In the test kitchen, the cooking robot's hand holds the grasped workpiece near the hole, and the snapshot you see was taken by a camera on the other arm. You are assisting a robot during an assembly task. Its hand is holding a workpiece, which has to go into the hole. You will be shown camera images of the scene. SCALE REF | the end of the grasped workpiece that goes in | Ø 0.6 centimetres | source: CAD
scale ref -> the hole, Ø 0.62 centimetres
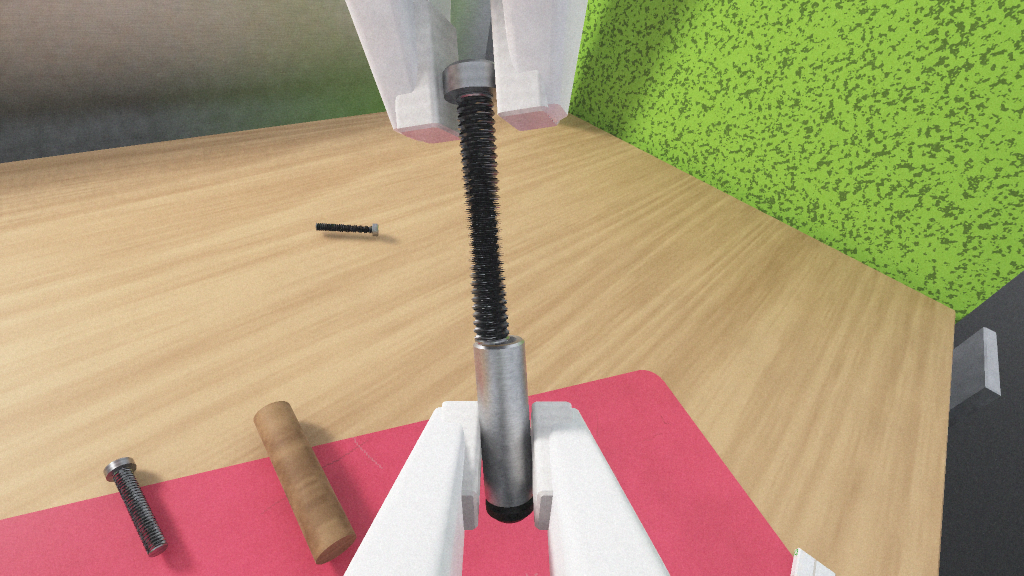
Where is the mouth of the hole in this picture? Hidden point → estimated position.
(498, 340)

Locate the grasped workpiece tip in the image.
(492, 340)

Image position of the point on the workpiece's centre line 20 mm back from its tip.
(483, 217)

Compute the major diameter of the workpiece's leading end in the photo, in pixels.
35 px

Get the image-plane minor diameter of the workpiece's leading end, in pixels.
8 px

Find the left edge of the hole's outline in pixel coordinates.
(480, 341)

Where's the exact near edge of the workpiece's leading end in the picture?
(492, 344)

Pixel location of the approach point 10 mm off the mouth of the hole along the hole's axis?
(494, 282)

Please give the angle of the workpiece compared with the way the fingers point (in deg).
0°

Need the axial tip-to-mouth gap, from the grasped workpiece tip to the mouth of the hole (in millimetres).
0.8 mm

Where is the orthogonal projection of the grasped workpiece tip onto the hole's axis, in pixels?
(498, 335)

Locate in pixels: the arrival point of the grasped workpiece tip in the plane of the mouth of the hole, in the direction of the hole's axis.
(492, 345)

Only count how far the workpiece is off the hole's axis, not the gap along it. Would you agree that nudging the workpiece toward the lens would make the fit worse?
Yes

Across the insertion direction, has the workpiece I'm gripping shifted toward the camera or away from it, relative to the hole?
It has shifted toward the camera.

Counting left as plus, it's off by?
1.1 mm

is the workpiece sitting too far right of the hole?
no

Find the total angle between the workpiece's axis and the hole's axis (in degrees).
0°
